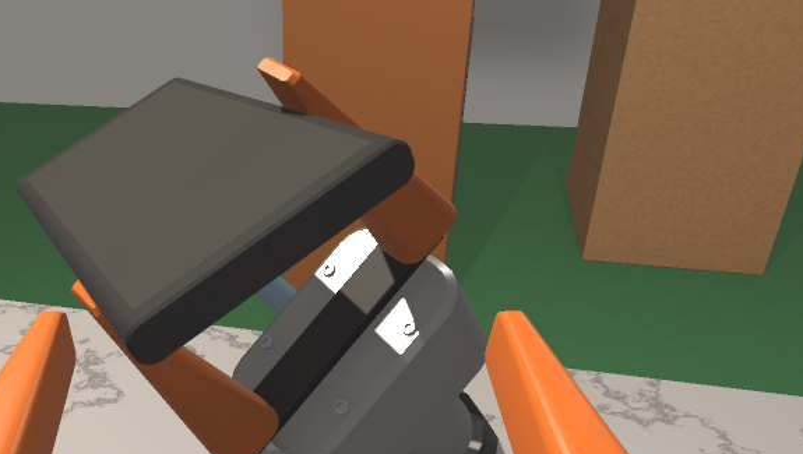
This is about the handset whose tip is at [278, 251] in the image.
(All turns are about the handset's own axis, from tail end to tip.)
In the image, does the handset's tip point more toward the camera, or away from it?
Toward

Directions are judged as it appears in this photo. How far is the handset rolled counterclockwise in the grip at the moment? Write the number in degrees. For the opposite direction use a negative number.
-16

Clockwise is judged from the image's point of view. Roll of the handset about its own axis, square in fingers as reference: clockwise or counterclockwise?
Clockwise
